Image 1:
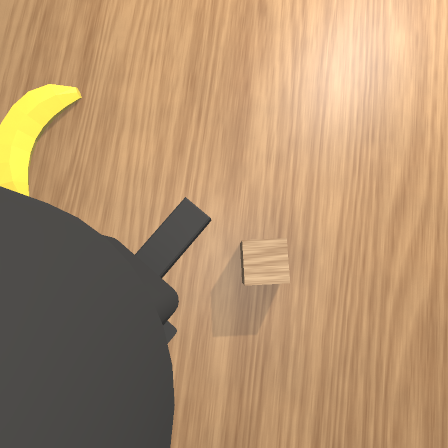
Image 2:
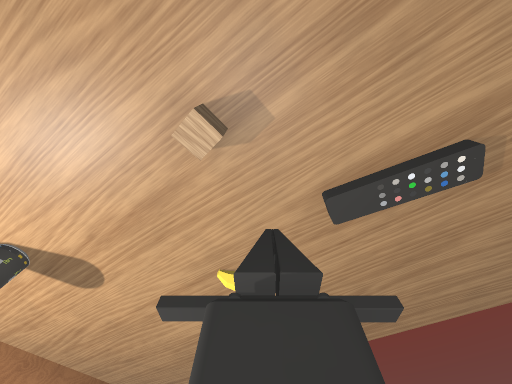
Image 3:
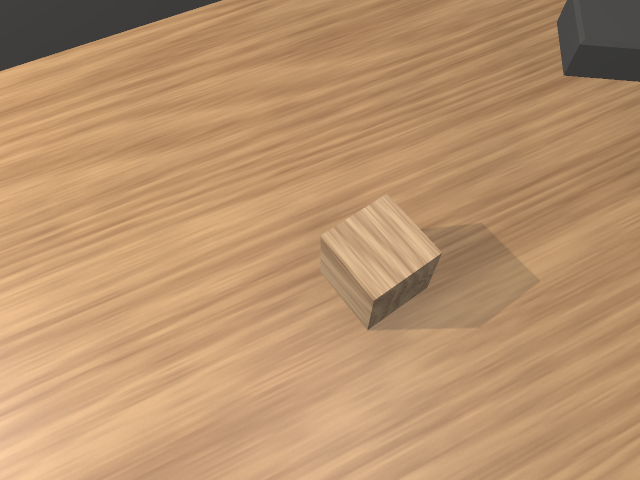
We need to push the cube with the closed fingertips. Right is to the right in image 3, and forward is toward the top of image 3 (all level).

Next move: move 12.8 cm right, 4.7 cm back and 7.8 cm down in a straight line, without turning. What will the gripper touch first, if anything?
Nothing
